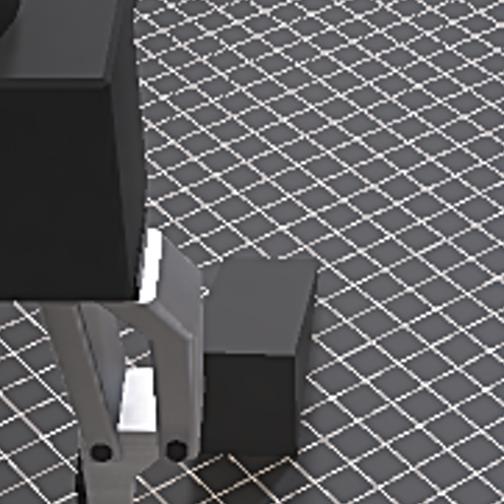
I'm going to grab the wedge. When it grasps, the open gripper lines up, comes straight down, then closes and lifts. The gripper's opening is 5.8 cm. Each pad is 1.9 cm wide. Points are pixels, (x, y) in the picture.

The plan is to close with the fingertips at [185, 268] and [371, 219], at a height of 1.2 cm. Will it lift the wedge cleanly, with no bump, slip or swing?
No.
